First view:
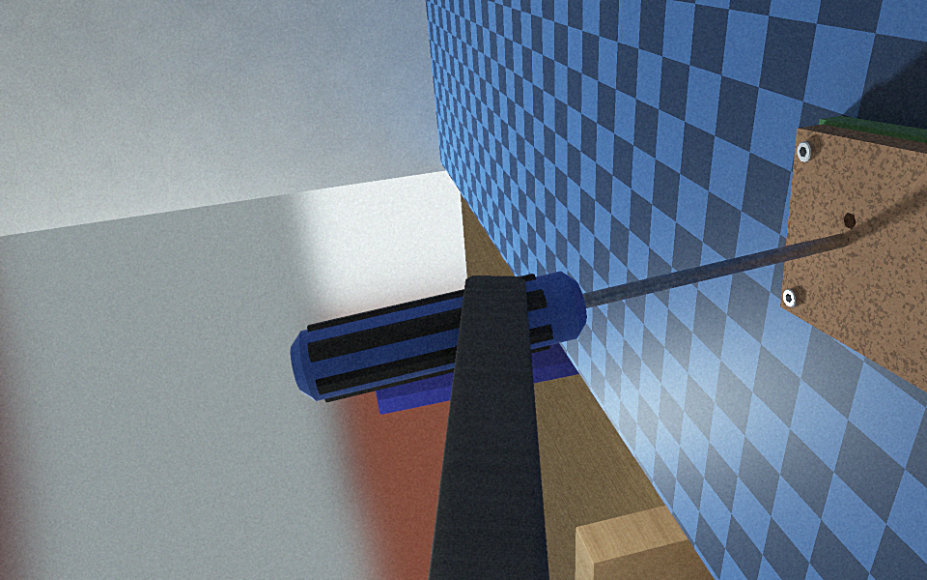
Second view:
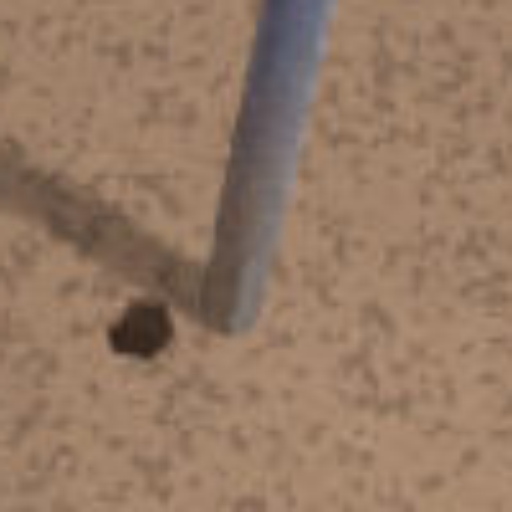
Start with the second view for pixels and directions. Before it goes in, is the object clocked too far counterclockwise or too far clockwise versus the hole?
clockwise
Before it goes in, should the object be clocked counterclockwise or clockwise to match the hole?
counterclockwise
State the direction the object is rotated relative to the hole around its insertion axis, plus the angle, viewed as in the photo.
clockwise, 20.9°
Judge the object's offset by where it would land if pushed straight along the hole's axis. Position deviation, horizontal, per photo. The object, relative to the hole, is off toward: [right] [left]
Right
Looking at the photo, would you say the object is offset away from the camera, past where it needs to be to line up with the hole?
Yes
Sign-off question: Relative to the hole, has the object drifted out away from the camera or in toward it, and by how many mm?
Out away from the camera, 1 mm
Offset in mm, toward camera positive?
-1 mm
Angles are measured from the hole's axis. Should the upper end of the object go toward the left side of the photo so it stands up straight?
Yes
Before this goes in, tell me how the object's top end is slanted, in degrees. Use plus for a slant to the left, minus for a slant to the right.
-5.1°
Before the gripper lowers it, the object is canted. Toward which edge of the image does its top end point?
Right
